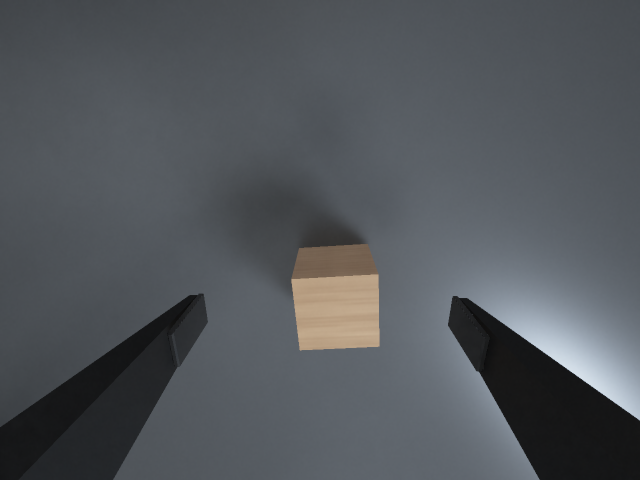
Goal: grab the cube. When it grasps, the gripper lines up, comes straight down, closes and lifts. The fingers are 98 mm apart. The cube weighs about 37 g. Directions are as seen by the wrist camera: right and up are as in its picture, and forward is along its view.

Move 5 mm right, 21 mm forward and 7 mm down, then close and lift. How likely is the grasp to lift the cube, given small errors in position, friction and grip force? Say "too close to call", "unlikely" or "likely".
too close to call
